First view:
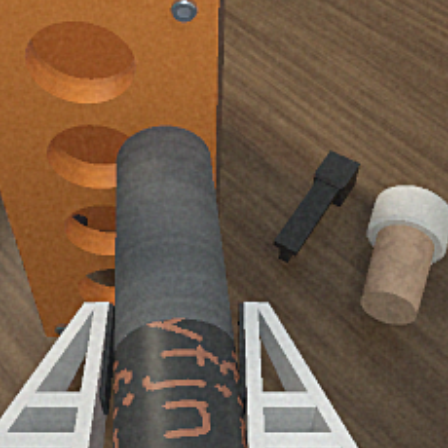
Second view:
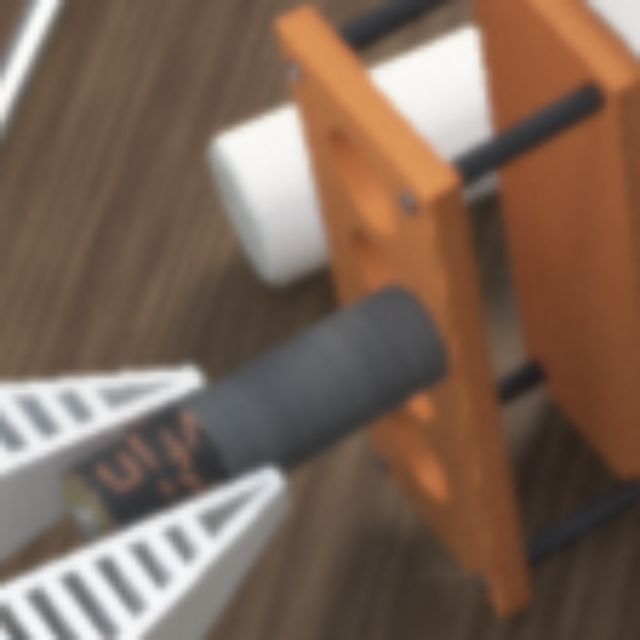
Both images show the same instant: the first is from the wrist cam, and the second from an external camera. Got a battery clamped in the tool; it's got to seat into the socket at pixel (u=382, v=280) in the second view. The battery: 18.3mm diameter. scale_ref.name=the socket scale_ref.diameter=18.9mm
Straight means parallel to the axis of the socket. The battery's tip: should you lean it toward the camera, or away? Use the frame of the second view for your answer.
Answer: toward

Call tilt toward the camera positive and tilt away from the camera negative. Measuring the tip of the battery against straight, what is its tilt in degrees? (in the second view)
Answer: -9°

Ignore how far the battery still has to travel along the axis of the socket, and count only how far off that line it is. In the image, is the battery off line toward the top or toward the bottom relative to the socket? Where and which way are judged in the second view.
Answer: Toward the bottom

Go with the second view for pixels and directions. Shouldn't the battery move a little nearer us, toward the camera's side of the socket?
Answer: No

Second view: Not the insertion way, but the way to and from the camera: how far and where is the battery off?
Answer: 8.9 mm too close to the camera

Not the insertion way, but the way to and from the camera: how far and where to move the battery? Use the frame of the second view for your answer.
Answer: 8.9 mm farther from the camera
